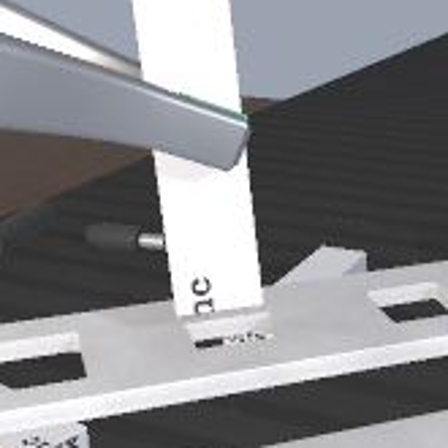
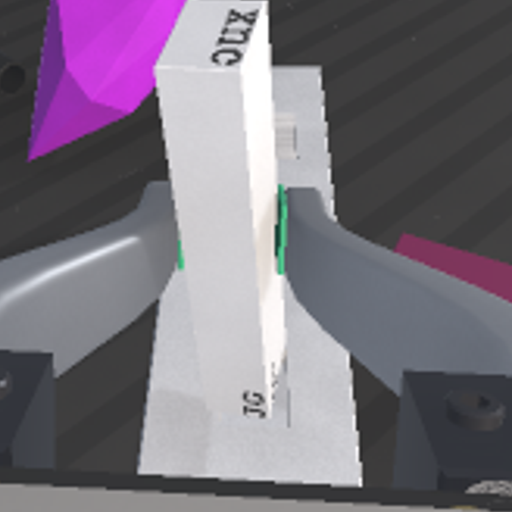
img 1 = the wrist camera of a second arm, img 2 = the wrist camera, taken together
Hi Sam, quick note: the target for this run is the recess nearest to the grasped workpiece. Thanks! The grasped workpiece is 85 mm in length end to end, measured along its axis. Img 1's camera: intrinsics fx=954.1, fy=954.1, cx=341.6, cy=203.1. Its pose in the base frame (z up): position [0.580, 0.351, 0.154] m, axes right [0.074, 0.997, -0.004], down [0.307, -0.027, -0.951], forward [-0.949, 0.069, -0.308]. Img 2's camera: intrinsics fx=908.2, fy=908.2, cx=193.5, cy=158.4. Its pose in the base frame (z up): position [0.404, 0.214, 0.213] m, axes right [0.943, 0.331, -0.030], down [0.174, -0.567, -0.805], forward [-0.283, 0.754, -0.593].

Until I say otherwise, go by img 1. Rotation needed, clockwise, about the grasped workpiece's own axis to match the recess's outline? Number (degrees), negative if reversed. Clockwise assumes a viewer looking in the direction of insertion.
-11
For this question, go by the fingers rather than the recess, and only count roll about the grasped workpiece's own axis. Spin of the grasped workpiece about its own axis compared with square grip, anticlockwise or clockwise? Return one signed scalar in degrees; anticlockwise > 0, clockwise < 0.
-11
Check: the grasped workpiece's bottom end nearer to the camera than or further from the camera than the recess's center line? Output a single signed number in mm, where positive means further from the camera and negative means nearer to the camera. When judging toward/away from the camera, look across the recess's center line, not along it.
1
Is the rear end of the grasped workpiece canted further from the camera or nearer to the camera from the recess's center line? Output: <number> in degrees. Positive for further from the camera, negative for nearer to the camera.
3
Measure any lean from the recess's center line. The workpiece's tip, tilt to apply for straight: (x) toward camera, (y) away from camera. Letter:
y
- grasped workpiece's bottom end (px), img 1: (219,301)
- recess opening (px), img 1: (234,329)
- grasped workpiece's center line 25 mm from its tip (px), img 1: (206,201)
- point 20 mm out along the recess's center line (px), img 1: (231,252)
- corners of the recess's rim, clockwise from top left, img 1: (184,324), (269,311), (286,335), (196,349)
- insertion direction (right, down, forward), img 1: [0.00, 0.95, 0.31]
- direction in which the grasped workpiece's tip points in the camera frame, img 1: [0.08, 0.96, 0.27]
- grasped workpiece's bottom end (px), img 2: (247,375)
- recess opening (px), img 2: (254,385)
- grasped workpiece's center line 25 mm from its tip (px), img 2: (239,296)
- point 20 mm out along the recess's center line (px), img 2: (255,322)
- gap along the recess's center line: 7 mm
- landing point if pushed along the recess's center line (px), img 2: (247,397)
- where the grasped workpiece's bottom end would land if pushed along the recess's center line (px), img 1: (220,328)
